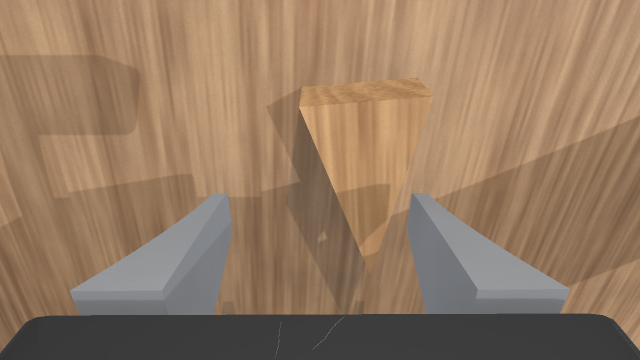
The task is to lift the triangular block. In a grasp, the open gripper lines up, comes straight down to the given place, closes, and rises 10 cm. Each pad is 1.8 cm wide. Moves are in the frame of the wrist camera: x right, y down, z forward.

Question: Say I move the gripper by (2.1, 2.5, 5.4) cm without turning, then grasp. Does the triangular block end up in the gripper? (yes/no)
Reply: yes
